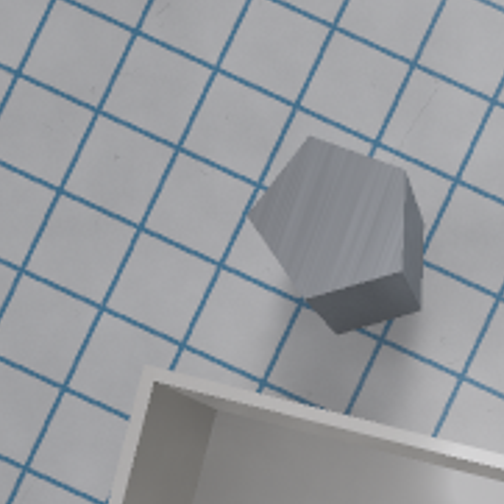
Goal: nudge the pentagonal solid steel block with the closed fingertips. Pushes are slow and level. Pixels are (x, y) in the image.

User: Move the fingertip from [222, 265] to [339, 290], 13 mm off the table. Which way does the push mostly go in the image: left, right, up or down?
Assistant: right

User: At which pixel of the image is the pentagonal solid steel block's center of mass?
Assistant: [349, 243]

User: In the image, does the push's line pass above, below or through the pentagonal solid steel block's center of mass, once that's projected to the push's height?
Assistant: Below it

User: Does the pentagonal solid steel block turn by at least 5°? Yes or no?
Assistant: Yes
